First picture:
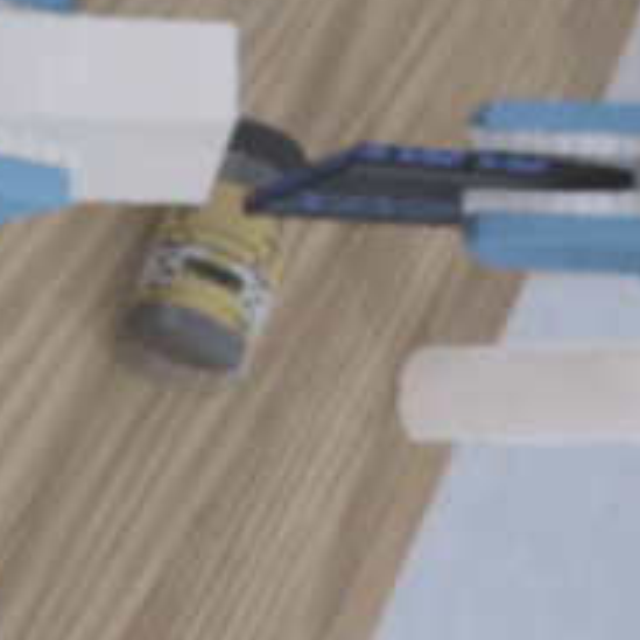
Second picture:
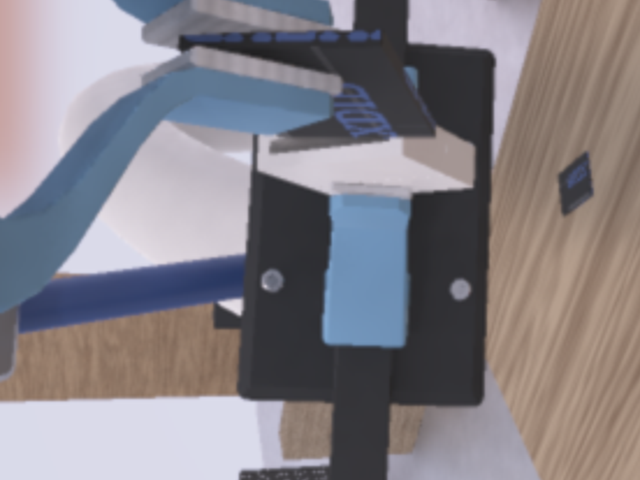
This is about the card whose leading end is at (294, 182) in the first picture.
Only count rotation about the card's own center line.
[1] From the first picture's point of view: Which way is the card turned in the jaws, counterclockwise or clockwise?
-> counterclockwise
